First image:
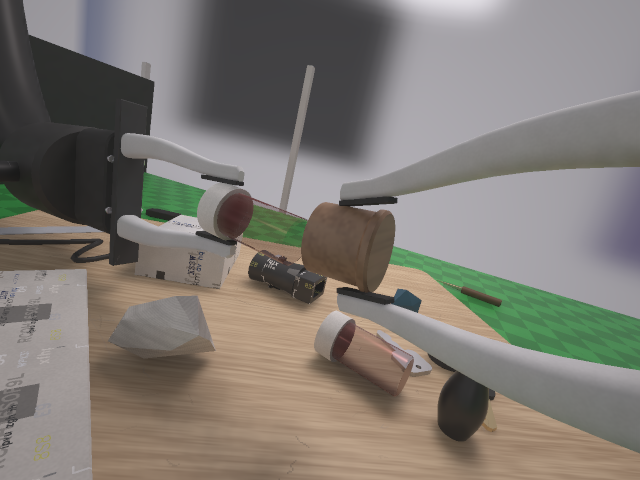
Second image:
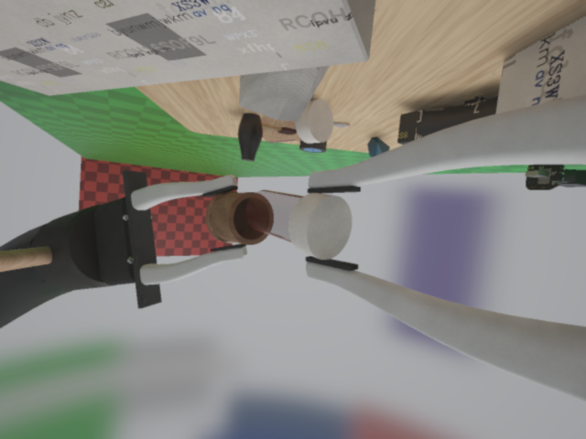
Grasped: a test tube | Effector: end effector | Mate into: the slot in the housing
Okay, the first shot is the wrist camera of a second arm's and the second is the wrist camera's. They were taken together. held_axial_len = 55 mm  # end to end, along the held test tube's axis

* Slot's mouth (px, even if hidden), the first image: x=320, y=237
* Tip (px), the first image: x=298, y=242
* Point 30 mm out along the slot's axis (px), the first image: x=269, y=224
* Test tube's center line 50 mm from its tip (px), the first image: x=225, y=210
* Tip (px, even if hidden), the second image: x=263, y=210
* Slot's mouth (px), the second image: x=252, y=218
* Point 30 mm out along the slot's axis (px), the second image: x=282, y=220
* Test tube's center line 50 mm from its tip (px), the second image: x=323, y=226
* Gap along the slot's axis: 11.6 mm
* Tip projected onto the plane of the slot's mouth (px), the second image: x=252, y=209
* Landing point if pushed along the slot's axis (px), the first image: x=318, y=248
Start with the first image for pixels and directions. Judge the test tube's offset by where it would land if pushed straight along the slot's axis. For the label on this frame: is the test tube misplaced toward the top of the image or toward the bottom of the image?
Bottom
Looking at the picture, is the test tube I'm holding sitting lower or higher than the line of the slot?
lower
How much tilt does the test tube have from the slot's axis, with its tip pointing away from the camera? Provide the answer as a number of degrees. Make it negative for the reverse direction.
2
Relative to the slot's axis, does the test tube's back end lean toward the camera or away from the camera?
Toward
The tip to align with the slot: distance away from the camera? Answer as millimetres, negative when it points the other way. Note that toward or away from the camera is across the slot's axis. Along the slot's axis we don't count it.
-1.1
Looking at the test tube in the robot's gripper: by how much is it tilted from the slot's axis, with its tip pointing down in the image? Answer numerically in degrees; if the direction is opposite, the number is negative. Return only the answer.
7
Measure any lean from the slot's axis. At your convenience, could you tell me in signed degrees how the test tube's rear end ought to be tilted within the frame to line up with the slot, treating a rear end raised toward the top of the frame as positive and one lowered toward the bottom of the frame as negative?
-7°
